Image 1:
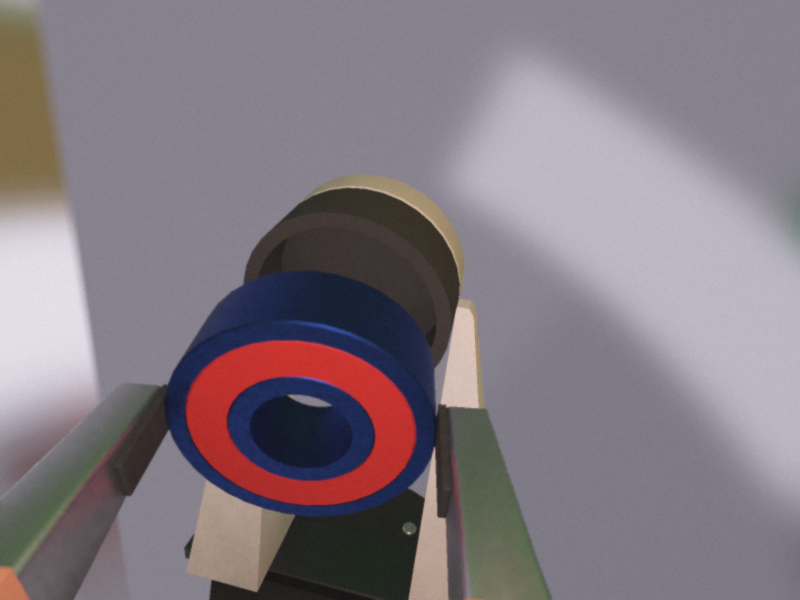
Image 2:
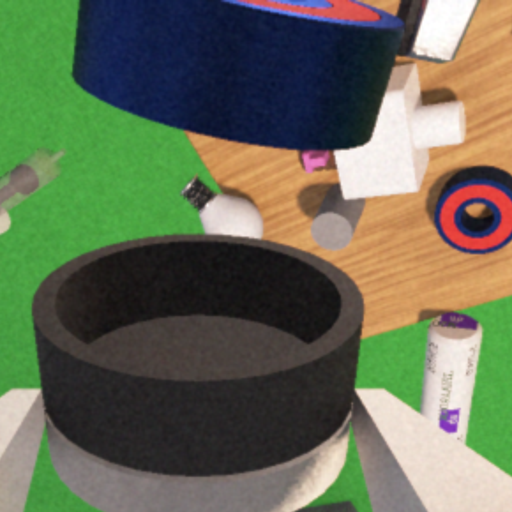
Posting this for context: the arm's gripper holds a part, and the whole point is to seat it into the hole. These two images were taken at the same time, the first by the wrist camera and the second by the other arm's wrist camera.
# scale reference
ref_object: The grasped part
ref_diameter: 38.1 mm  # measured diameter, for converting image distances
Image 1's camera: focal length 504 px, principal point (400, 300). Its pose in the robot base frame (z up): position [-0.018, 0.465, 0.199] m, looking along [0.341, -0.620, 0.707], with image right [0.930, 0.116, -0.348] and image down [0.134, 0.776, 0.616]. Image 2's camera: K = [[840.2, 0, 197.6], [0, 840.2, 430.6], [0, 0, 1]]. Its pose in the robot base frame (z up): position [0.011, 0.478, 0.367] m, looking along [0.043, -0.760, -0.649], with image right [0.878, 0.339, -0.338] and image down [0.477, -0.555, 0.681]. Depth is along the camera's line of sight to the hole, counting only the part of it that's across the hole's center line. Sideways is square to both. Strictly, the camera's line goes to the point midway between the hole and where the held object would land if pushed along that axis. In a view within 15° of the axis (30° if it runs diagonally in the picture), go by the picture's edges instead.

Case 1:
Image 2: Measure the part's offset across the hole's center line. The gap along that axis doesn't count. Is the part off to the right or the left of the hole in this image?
The right
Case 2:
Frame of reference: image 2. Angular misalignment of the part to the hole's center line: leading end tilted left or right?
Left
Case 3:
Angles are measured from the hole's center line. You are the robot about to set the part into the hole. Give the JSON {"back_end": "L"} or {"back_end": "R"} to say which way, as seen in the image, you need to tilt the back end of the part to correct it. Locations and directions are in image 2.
{"back_end": "L"}
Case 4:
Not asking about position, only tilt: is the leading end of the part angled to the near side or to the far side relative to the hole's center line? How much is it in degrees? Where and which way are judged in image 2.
Near side, 1 degree
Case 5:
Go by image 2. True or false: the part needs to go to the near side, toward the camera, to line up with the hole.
True
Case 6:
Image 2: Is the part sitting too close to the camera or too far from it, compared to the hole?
Too far
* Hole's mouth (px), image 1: (344, 314)
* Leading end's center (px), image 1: (316, 373)
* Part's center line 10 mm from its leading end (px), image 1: (305, 418)
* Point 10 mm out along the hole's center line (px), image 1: (327, 342)
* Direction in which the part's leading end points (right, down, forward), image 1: [0.03, -0.53, 0.85]
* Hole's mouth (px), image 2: (198, 295)
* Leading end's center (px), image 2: (224, 100)
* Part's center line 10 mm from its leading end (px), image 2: (241, 13)
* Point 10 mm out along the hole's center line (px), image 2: (198, 225)
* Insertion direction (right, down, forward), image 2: [0.00, 0.82, 0.57]
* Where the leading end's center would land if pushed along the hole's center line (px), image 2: (221, 280)
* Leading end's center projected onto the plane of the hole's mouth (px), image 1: (359, 296)
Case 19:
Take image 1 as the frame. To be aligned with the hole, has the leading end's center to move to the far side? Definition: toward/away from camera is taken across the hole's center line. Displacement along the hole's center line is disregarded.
Yes
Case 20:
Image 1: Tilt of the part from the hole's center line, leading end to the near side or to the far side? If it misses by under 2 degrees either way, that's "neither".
Far side
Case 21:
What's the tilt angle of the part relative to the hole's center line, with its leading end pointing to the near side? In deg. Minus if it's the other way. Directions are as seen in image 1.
-5
